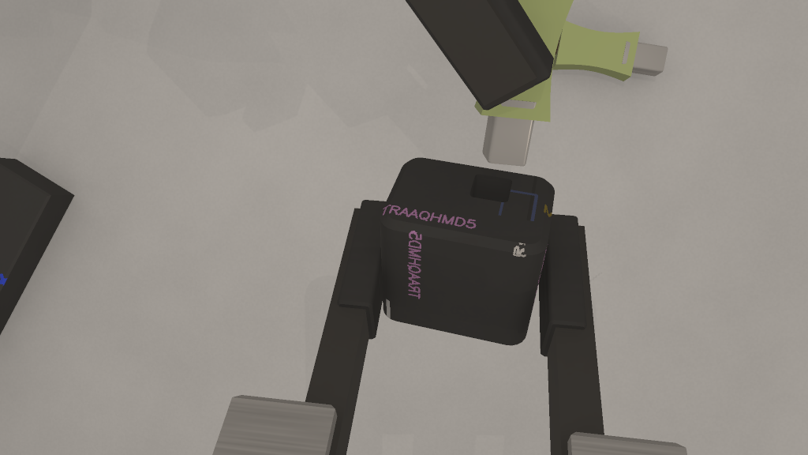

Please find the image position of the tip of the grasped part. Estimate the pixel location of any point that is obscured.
(503, 159)
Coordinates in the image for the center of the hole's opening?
(491, 187)
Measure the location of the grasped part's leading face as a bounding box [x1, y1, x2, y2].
[481, 152, 526, 166]
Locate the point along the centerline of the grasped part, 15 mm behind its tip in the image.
(518, 74)
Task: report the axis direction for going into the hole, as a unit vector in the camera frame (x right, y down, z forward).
[-0.01, 0.73, 0.68]
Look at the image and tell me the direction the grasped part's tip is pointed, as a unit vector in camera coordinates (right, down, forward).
[-0.11, 0.92, 0.38]
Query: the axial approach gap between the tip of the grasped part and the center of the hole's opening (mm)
7
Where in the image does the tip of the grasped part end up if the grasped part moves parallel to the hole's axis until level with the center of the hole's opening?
(499, 189)
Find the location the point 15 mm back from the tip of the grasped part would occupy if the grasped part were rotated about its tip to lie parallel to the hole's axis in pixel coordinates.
(514, 84)
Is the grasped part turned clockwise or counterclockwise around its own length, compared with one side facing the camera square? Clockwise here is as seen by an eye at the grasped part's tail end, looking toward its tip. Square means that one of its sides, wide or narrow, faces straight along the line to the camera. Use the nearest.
Counterclockwise
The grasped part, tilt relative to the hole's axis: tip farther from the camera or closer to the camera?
Closer
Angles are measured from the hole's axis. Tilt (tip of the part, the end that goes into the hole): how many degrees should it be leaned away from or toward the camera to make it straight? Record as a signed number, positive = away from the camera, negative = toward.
21°
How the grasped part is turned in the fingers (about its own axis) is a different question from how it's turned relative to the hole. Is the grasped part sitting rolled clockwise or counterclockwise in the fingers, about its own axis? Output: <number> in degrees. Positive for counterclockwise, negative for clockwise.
17
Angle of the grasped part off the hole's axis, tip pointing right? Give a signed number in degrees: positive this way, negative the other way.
-2
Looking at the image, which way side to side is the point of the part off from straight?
Left
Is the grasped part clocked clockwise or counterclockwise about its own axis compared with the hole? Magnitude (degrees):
17° counterclockwise
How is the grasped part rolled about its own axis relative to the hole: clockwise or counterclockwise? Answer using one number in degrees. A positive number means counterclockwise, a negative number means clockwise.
17
